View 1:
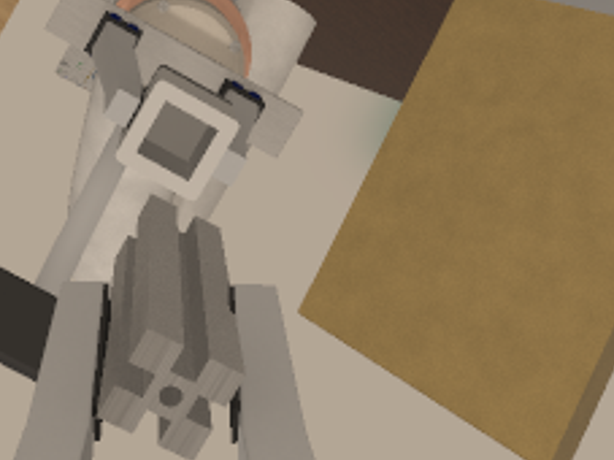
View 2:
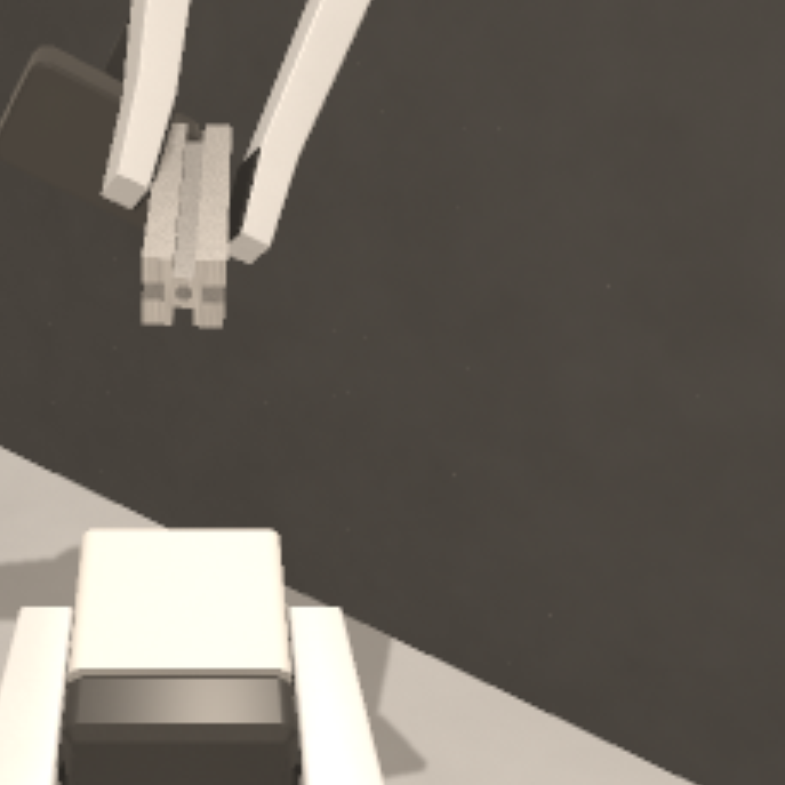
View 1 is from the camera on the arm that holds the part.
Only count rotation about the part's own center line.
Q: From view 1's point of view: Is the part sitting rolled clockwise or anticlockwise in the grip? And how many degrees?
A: Clockwise, 27°
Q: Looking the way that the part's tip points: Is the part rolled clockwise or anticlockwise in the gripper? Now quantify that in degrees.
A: Clockwise, 27°
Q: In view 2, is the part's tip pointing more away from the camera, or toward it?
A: Toward
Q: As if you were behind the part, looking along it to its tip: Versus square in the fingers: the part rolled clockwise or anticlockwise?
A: Clockwise
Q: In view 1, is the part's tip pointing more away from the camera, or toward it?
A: Away
